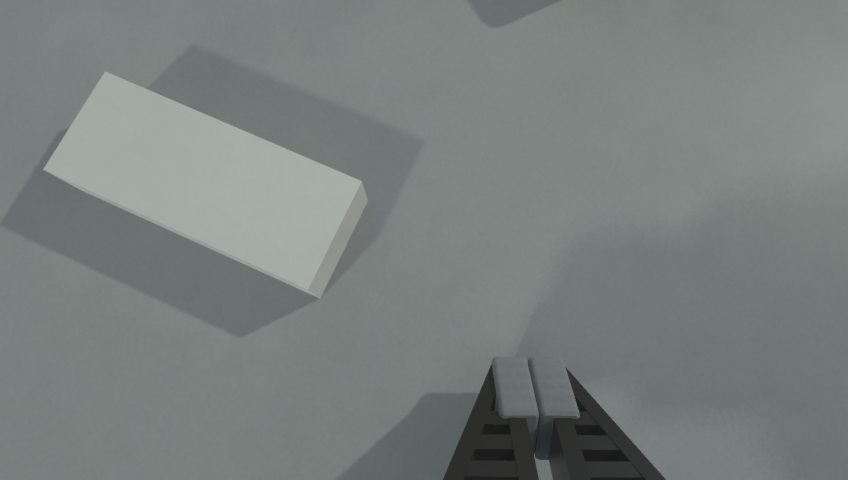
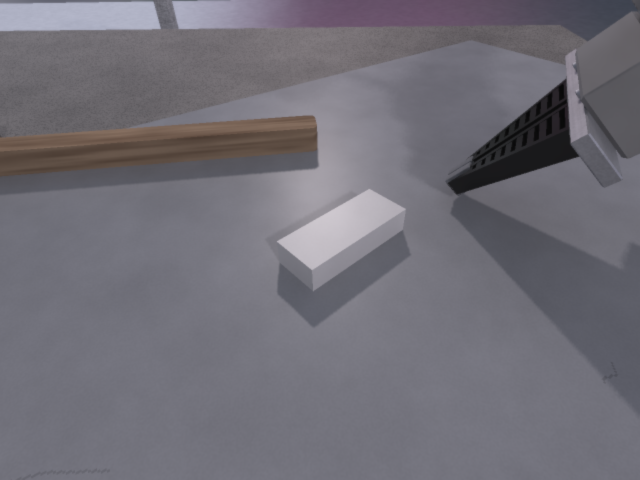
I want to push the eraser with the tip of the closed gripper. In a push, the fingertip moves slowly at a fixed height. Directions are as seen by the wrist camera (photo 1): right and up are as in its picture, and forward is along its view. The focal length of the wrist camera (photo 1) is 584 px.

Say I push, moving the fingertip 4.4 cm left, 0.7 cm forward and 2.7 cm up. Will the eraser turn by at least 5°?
No.
